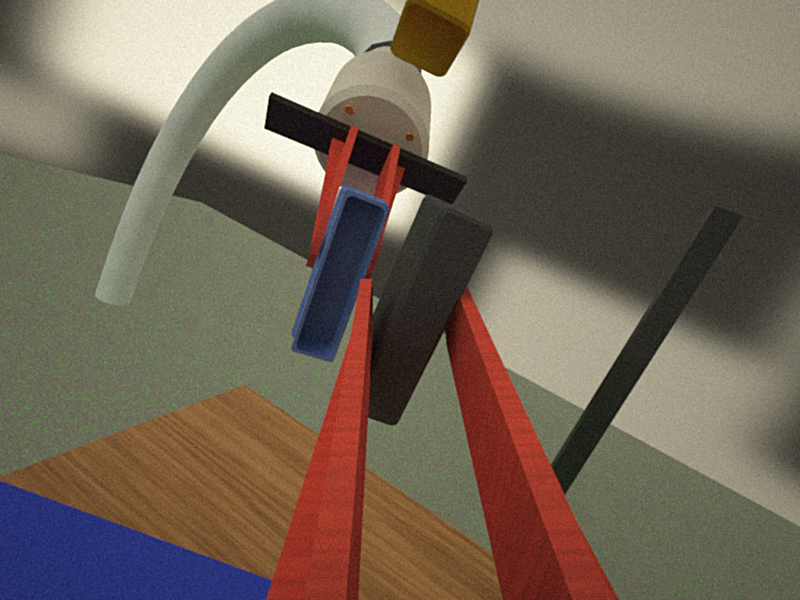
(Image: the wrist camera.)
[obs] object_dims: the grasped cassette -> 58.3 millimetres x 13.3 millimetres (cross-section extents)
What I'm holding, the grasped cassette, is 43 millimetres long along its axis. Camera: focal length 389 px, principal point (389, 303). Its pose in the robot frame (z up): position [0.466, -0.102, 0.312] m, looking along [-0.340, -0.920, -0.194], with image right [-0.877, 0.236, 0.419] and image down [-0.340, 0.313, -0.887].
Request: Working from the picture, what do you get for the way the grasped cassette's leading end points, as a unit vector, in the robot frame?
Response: [-0.20, -0.97, 0.10]

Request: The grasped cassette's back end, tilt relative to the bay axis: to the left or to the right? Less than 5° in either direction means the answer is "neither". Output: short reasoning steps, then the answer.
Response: Leading end at (407, 280)
30 mm back along its center line: (413, 310)
If it were straight, that would be at (427, 304)
The difference has a component of 13.5 px to the left
At about 3.55 px/mm, that's 13.5 / 3.55 = 3.8 mm
Its back end leans asin(3.8 / 30) = 7° that way, so its leading end points to the right
Final answer: Left

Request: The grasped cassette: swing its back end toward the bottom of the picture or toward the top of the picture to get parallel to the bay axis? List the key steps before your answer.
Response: Leading end at (407, 280)
30 mm back along its center line: (413, 310)
If it were straight, that would be at (427, 304)
The difference has a component of 5.4 px toward the bottom of the picture
At about 3.46 px/mm, that's 5.4 / 3.46 = 1.6 mm
Its back end leans asin(1.6 / 30) = 3° that way, so its leading end points toward the top of the picture
Final answer: Up

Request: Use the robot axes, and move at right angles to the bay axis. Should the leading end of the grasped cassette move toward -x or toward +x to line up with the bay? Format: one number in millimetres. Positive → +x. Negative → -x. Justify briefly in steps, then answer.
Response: Move to the right ≈ -23.9 mm, along [-0.90, 0.10, 0.42]
Move toward the bottom of the picture ≈ 1.0 mm, along [-0.42, 0.04, -0.91]
x: -23.9 × -0.9 + 1.0 × -0.42 = 21.1 mm
Final answer: 21.1

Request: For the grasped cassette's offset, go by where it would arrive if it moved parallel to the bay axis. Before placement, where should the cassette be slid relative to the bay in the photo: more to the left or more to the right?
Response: It should be slid more to the left.

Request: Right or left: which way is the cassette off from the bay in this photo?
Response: It's off to the right.

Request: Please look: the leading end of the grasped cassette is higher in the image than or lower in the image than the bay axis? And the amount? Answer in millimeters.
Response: 1.0 mm higher

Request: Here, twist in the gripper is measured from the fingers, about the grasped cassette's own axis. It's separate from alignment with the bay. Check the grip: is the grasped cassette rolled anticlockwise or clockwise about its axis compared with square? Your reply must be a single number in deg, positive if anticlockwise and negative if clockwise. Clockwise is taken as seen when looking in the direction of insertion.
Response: -22

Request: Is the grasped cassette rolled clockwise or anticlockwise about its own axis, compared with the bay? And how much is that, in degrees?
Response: 1° clockwise

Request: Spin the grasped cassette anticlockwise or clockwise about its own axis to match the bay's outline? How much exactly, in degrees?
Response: 1° anticlockwise

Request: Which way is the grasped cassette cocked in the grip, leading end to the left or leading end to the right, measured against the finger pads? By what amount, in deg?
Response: 0°
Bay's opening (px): (338, 281)
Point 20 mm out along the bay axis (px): (339, 295)
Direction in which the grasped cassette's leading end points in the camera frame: [-0.01, -0.33, 0.94]
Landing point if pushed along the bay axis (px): (404, 276)
